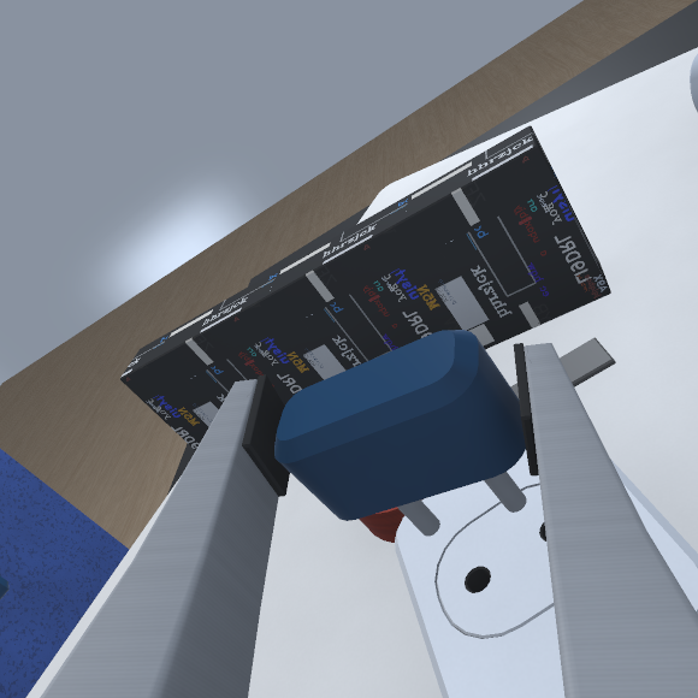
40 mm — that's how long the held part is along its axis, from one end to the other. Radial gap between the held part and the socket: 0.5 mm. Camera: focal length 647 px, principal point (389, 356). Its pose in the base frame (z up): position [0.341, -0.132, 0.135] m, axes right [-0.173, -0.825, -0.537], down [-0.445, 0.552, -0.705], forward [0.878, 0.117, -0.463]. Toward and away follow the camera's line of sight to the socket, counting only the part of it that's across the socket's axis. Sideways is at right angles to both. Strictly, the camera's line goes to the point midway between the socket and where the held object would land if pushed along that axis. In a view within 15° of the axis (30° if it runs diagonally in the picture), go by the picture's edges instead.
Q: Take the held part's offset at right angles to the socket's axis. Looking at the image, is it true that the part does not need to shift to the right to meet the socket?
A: No
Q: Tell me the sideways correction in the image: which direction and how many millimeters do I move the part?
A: Right, 1.8 mm
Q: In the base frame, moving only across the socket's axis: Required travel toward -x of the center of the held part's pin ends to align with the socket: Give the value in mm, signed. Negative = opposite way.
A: +0.8
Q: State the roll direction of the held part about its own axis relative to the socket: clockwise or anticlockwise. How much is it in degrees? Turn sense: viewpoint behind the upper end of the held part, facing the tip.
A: 23° clockwise
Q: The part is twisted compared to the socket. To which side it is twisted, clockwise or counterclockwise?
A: Clockwise
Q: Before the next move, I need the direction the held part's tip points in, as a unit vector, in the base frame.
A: [0.06, -0.01, -1.00]
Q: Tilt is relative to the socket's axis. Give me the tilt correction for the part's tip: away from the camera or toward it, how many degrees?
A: Toward the camera, 3°
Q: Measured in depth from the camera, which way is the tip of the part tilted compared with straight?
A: Away from the camera
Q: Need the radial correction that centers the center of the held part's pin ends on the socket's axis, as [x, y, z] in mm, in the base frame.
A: [-0.8, -2.0, 0.0]
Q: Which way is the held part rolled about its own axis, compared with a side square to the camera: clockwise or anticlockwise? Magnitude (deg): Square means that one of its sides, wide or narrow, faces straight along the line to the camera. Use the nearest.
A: 33° clockwise
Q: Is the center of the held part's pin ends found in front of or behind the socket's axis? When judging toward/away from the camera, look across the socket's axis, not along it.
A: Behind
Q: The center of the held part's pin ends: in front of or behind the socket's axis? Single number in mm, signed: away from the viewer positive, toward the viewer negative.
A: +1.2
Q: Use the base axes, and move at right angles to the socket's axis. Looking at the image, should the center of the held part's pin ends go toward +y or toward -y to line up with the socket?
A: -y
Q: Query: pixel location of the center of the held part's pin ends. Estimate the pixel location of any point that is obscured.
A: (473, 516)
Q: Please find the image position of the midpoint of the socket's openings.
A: (515, 554)
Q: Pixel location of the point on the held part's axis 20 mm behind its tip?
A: (422, 457)
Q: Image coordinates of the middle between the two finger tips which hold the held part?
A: (396, 388)
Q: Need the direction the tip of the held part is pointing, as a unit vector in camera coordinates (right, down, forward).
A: [0.54, 0.67, 0.51]
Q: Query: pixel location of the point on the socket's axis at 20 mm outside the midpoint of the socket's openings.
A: (469, 496)
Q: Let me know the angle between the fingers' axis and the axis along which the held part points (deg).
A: 98
